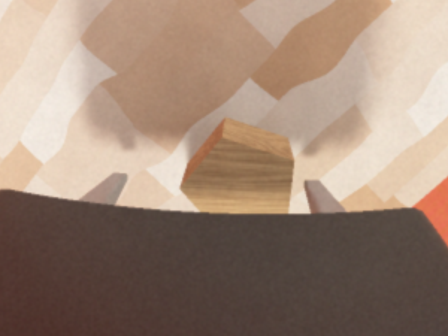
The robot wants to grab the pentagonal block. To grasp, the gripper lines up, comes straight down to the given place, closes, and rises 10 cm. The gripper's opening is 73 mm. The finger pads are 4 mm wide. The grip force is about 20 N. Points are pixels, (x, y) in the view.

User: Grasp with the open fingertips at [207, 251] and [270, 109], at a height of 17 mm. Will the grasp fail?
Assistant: No
